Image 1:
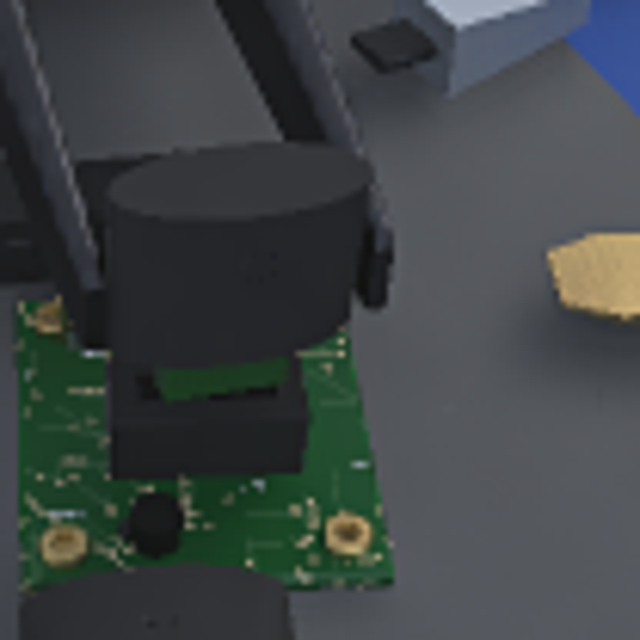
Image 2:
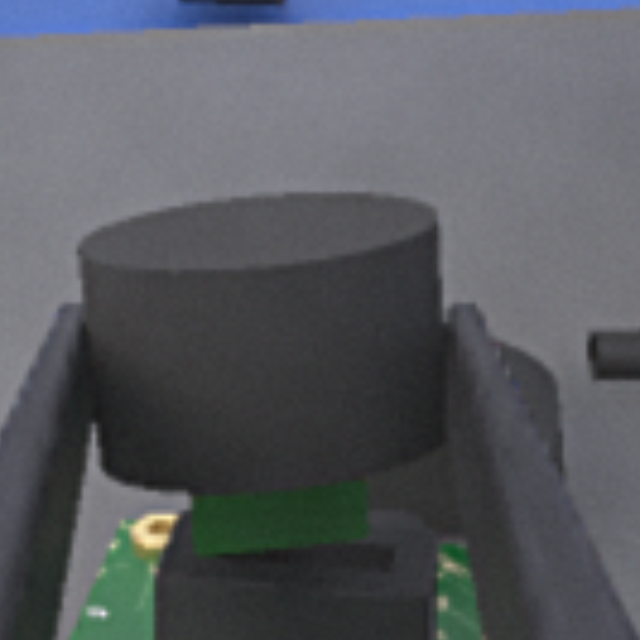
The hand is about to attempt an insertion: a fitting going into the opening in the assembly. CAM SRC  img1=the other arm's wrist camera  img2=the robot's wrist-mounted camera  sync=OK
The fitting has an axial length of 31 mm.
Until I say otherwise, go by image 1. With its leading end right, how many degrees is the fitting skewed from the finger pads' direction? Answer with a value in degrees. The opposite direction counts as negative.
-4
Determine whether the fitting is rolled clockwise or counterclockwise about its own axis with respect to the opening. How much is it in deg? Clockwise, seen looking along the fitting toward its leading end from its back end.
13 deg counterclockwise
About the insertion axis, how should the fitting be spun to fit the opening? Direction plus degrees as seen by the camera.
CW 13°
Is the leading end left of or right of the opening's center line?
right
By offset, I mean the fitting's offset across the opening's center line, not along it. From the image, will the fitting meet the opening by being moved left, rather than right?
Yes
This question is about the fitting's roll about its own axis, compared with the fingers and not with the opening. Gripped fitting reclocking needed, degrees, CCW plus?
-5°
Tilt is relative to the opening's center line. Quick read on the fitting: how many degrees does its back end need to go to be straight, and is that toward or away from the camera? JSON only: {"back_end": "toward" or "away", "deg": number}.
{"back_end": "toward", "deg": 5}
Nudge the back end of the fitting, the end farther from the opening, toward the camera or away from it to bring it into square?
Toward the camera
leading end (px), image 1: (221, 385)
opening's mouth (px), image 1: (206, 386)
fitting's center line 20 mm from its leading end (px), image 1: (235, 256)
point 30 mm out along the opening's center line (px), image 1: (215, 203)
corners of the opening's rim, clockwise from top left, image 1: (136, 375), (273, 371), (277, 396), (138, 401)
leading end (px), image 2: (281, 538)
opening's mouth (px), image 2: (298, 551)
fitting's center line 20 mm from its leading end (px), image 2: (267, 342)
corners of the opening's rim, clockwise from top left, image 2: (209, 531), (395, 546), (391, 572), (200, 556)
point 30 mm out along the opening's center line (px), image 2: (299, 241)
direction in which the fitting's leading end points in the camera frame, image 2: [0.06, 0.96, 0.27]
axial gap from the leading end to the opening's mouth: 0.8 mm
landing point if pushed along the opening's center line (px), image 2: (281, 546)
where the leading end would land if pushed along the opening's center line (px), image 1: (220, 389)
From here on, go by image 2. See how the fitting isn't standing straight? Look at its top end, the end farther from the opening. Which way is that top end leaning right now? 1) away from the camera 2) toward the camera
2
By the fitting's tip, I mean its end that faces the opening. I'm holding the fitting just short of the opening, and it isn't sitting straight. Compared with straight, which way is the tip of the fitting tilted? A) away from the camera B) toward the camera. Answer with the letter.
A
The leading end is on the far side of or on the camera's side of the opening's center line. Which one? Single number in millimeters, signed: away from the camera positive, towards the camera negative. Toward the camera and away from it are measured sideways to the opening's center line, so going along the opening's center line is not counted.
0.9
